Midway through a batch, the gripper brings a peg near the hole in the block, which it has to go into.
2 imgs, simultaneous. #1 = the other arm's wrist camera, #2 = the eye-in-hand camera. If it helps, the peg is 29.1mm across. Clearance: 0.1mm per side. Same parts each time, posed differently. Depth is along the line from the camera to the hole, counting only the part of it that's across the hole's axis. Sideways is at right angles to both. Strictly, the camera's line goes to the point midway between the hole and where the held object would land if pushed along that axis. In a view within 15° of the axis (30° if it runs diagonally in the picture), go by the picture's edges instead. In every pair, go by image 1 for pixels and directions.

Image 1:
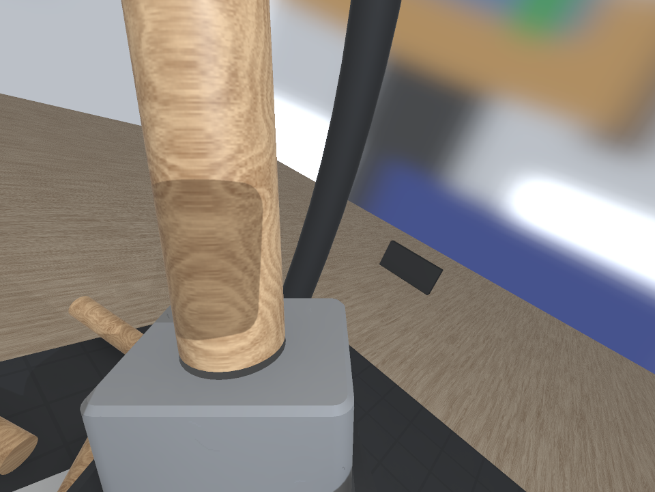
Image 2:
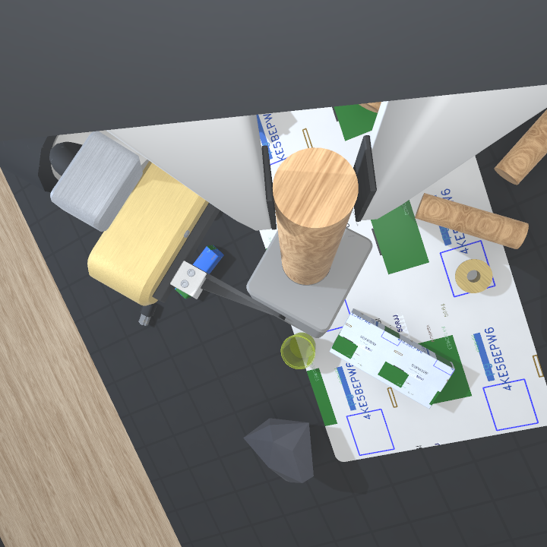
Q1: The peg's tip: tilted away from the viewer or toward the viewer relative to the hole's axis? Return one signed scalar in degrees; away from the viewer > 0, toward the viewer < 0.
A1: 0
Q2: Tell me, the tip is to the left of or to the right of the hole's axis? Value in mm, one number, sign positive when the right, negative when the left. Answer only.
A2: 0.0
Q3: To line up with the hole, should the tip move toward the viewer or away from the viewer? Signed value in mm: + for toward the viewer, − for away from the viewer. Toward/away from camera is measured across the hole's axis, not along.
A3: 0.0
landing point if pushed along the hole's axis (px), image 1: [234, 344]

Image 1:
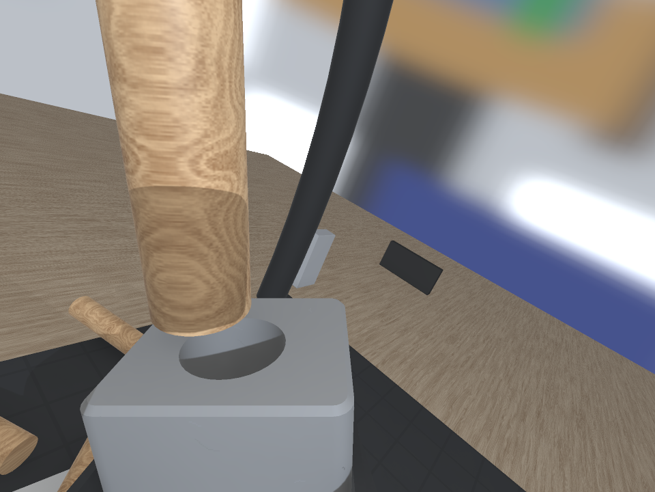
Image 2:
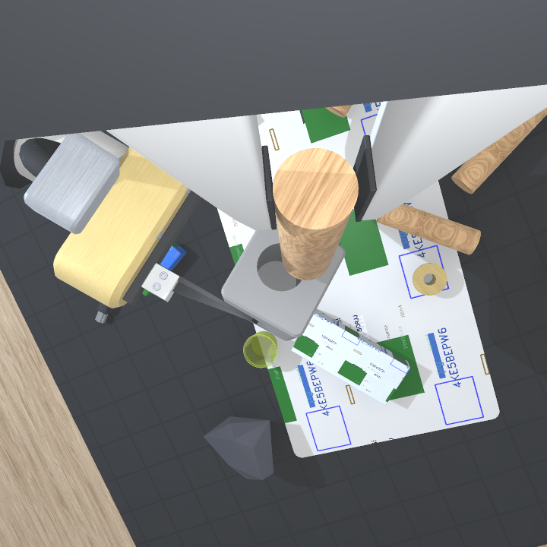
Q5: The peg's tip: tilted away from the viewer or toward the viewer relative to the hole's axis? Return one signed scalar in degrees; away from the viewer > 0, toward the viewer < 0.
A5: 6
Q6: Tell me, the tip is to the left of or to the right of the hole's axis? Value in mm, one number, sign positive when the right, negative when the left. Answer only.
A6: -7.5
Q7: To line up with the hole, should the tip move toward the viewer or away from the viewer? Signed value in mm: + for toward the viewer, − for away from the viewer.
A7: 13.2
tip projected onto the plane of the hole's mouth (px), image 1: [205, 326]
